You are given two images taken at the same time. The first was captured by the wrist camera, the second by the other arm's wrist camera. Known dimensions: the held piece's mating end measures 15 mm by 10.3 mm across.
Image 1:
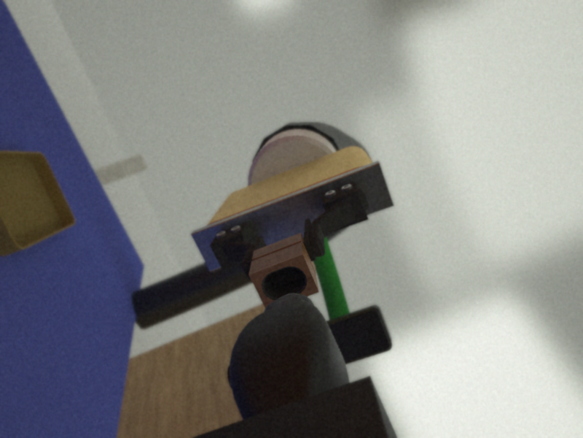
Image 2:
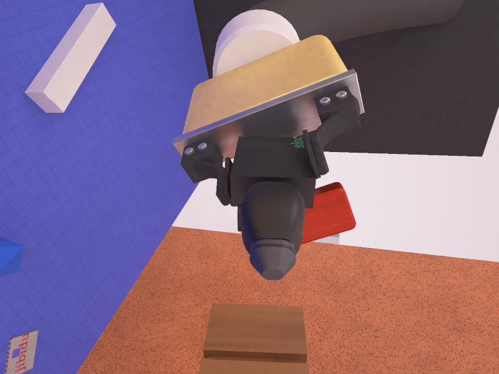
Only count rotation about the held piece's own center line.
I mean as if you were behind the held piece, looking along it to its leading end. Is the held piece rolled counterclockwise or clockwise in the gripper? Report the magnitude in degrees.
22° counterclockwise

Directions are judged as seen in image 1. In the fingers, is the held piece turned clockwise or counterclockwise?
counterclockwise

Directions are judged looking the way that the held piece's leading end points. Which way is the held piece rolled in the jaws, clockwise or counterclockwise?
counterclockwise
